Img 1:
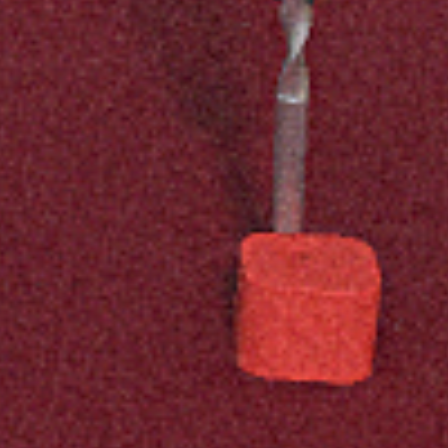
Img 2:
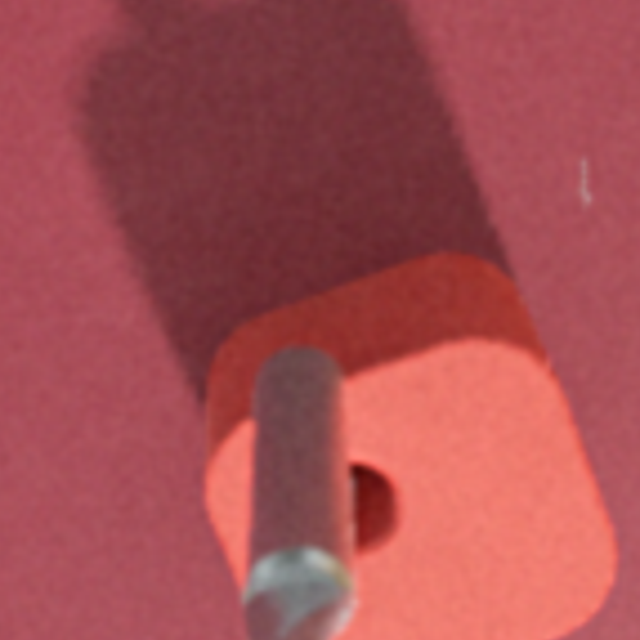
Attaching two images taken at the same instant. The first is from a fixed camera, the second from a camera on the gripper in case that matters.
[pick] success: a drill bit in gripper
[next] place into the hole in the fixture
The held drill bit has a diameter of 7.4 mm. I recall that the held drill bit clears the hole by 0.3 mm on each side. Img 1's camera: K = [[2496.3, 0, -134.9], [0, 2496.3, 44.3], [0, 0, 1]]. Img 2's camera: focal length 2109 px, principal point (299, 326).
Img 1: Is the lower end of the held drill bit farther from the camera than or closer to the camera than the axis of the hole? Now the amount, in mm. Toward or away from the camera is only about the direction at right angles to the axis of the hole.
11.8 mm farther
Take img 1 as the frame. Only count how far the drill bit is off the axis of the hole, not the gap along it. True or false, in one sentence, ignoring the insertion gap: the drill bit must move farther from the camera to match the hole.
False, it must not move farther from the camera.
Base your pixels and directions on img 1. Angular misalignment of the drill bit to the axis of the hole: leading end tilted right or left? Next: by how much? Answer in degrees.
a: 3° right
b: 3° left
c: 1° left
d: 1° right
a
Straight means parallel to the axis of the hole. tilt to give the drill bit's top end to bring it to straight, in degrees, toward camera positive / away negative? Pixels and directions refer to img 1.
-2°
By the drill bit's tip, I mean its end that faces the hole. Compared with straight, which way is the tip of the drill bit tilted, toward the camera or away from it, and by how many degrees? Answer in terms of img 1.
Away from the camera, 2°
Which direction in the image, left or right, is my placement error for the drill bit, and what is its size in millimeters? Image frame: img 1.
Left, 1.5 mm
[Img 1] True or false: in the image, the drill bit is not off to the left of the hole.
False
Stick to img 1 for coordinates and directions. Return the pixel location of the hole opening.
(290, 253)
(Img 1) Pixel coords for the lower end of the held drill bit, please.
(286, 229)
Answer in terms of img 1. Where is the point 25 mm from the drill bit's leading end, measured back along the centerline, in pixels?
(290, 133)
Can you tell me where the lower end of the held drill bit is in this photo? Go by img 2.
(299, 384)
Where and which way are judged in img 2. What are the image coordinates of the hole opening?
(351, 507)
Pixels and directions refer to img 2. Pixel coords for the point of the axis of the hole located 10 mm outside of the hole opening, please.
(358, 560)
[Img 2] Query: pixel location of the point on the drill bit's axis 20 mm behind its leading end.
(299, 496)
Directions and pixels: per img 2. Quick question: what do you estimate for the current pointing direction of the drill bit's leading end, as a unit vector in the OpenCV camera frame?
[0.00, -0.38, 0.92]
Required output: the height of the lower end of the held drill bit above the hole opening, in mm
0.3
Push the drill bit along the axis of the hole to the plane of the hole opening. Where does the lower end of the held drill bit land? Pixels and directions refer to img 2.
(299, 383)
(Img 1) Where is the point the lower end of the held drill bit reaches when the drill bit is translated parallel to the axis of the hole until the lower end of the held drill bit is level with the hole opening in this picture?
(286, 230)
